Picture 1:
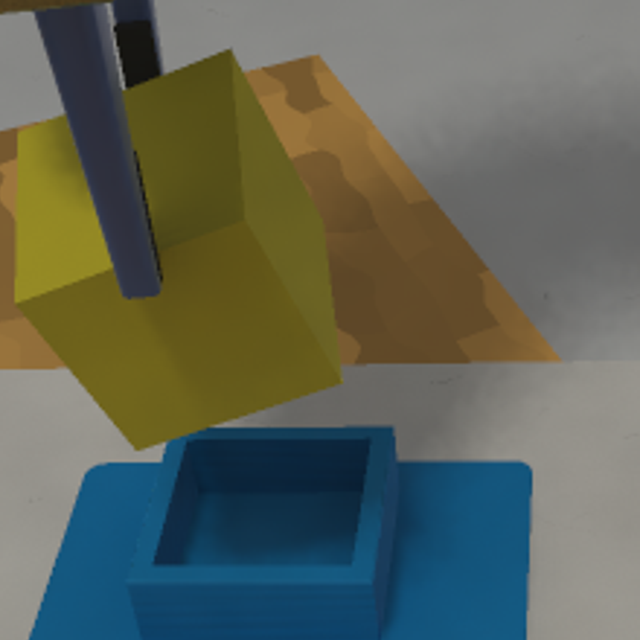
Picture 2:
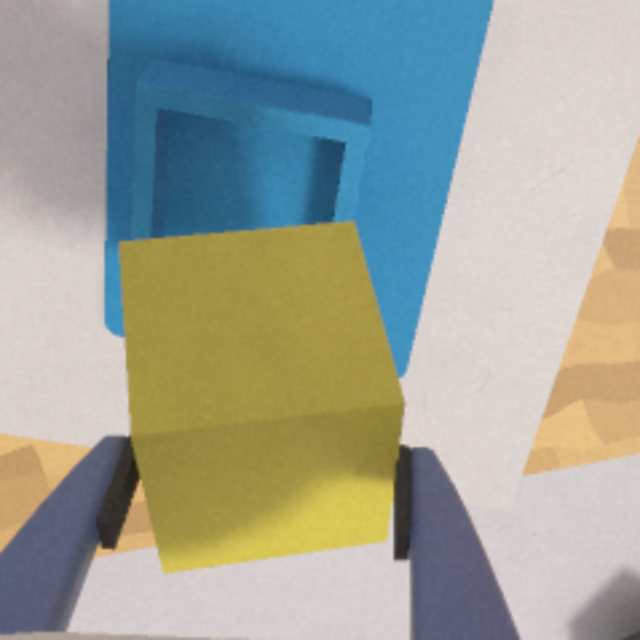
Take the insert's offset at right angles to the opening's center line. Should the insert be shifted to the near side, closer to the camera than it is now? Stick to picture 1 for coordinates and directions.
No

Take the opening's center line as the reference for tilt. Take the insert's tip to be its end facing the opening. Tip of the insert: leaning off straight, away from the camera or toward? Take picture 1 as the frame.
Away

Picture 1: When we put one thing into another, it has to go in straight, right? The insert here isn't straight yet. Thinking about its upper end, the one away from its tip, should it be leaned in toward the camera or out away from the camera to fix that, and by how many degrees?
Out away from the camera, 12 degrees.

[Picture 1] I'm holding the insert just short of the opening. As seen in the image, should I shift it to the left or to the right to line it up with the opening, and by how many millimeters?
To the right, 1.0 mm

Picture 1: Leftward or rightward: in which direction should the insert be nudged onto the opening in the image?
Rightward

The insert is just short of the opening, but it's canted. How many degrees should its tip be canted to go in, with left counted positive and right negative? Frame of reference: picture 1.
+18°

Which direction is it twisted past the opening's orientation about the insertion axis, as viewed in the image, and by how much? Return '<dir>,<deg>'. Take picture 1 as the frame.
counterclockwise,8

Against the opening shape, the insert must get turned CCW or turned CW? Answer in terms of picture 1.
CW

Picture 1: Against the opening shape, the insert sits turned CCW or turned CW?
CCW
